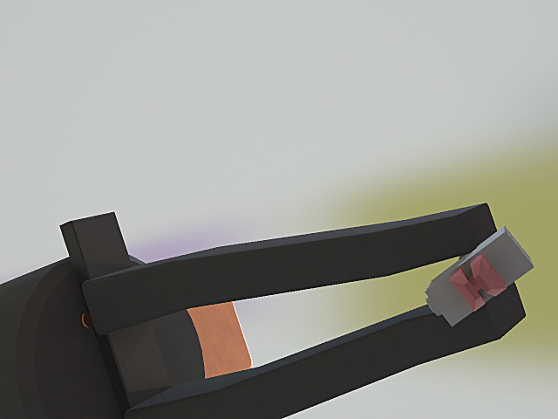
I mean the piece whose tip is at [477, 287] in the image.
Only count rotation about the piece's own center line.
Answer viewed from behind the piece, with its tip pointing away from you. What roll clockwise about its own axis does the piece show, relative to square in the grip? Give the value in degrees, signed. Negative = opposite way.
+19
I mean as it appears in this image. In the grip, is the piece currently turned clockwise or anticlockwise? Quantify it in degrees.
19° anticlockwise
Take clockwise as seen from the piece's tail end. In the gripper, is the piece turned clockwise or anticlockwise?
clockwise
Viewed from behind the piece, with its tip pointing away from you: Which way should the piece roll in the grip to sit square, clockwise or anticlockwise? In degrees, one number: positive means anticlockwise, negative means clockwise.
+19
